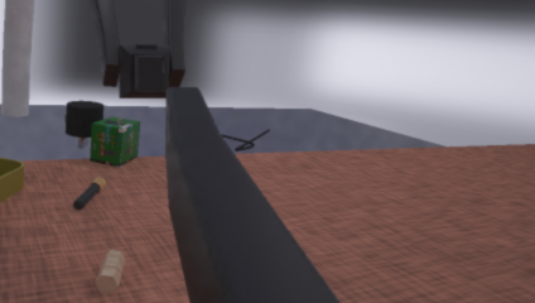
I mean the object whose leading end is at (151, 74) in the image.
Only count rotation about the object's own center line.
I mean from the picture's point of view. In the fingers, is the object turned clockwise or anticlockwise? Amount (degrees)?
Anticlockwise, 3 deg
